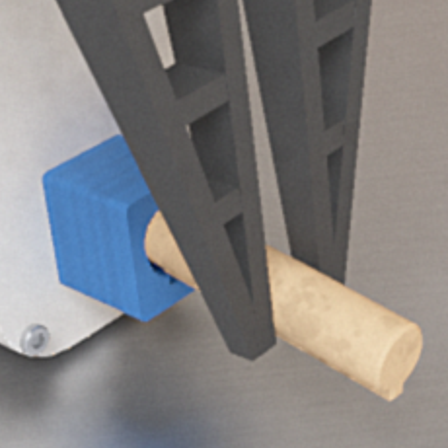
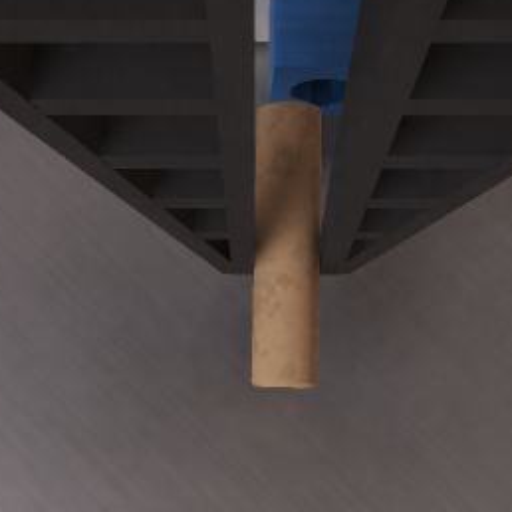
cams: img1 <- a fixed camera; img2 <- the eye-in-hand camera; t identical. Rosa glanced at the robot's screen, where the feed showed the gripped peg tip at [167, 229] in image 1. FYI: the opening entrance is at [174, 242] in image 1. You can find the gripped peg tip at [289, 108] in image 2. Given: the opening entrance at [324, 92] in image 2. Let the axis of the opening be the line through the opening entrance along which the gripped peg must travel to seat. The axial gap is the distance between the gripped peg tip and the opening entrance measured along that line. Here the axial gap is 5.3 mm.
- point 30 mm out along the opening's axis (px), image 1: [335, 306]
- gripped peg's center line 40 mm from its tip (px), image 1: [396, 357]
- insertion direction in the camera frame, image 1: [-0.75, -0.29, 0.59]
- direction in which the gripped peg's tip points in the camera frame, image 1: [-0.75, -0.40, 0.53]
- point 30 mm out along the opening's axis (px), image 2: [325, 282]
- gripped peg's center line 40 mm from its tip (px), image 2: [284, 381]
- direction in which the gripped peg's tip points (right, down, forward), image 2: [0.02, -1.00, 0.08]
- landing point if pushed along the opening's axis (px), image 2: [289, 75]
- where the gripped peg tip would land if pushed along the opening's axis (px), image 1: [140, 219]

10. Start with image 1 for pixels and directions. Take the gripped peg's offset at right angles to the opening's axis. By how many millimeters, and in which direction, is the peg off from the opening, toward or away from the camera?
8.7 mm toward the camera

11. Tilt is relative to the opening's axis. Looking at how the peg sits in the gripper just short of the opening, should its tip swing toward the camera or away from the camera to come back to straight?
Its tip should swing 4° away from the camera.

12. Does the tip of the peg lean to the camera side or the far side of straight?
It leans to the camera side, by 4°.

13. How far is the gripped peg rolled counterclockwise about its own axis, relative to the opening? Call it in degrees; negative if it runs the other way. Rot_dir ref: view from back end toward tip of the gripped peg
+2

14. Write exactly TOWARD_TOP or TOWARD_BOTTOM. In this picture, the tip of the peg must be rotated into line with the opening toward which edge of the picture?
TOWARD_BOTTOM

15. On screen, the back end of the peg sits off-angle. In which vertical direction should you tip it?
Up

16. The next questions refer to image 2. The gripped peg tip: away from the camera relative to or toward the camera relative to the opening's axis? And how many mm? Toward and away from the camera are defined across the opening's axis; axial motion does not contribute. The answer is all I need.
toward, 7.1 mm

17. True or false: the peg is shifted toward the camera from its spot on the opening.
True
